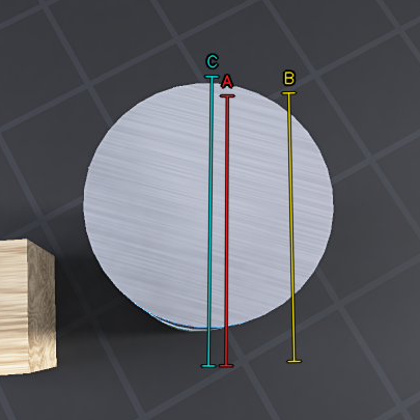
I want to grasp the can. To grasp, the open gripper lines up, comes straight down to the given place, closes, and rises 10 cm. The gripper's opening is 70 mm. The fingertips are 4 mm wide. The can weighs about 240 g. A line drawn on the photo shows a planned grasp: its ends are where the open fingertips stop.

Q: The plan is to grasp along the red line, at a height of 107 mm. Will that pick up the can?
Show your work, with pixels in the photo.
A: Open fingertips: [225, 365] and [227, 95]
Way in: clear.
The fingers overlap it by 27 mm from their tips.
Width at the pads: 52 mm
Once gripped, the pads press on it head-on.
Weight: about 240 g
Center of mass: [199, 246], 6 mm horizontally from the middle of where it's gripped
The pads can hold that.
Answer: Yes
